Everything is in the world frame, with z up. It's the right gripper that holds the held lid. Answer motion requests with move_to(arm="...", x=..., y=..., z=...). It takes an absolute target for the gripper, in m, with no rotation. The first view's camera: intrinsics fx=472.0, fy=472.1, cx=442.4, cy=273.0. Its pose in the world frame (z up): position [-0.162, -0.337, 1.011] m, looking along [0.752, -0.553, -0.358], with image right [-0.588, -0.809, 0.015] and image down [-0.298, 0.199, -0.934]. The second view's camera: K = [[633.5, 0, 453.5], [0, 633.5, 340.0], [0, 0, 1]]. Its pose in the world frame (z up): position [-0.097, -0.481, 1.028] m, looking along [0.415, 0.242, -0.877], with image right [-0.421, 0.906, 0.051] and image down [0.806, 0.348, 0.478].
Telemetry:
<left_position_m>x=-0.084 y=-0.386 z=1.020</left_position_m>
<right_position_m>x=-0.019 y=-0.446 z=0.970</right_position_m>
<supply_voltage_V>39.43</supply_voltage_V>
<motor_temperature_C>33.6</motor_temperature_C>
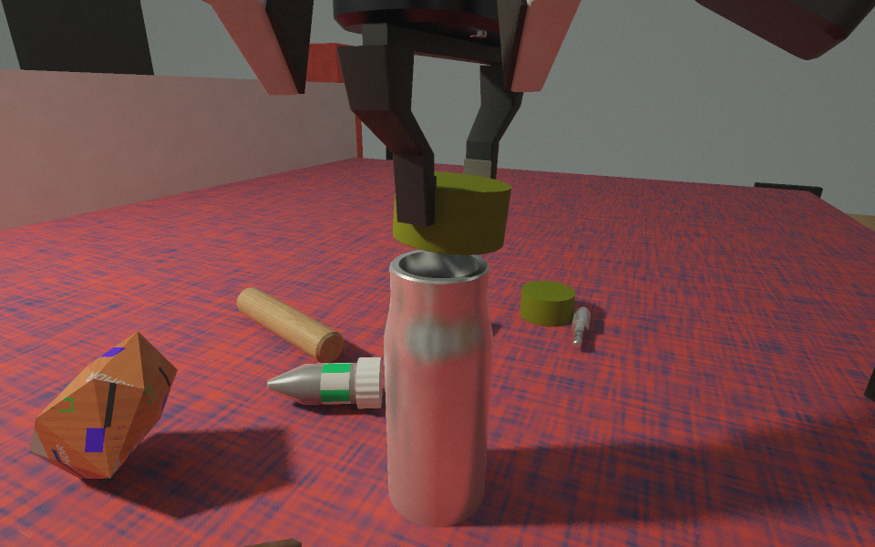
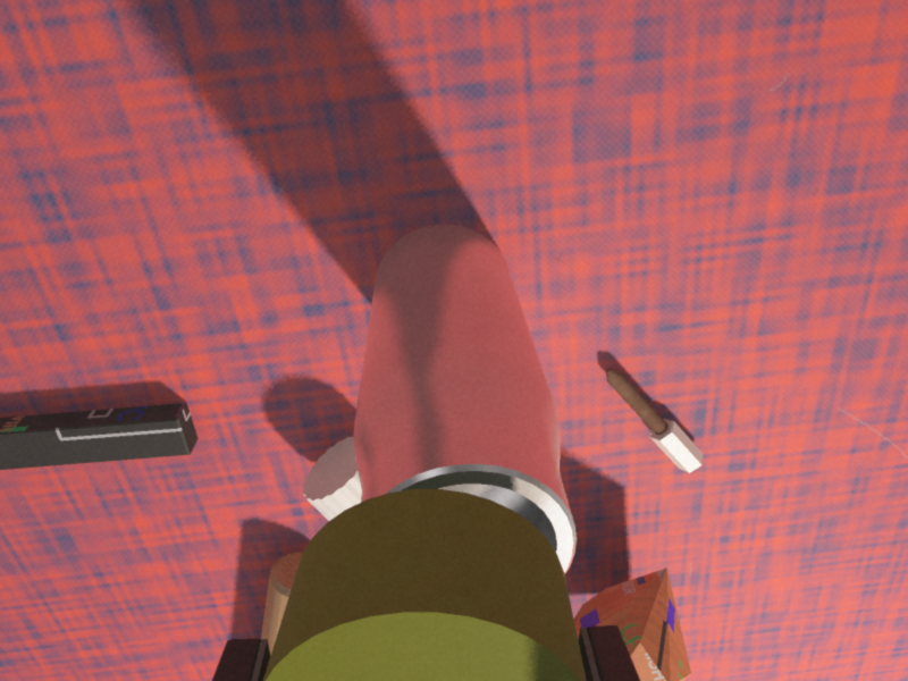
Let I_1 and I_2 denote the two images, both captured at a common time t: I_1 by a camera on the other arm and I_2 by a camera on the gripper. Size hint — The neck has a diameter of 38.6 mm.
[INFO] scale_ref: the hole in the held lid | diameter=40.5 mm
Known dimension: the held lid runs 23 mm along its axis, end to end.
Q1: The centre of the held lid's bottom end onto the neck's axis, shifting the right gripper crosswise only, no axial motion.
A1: move_to(arm="right", x=-0.022, y=-0.440, z=0.970)
